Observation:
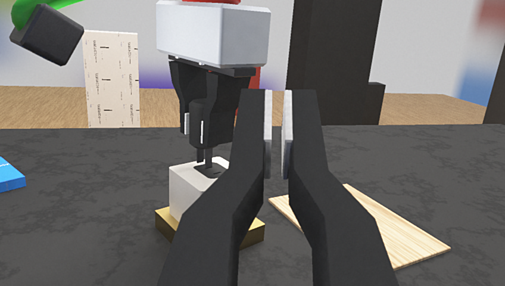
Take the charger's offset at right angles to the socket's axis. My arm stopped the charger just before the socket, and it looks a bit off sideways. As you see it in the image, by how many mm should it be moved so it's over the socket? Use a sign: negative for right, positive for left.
-7.3 mm
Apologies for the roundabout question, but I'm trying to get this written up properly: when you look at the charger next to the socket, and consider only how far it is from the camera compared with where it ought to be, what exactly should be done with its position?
Move it closer to the camera
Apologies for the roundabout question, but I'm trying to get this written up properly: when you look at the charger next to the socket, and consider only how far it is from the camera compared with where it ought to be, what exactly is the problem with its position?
It's too far from the camera
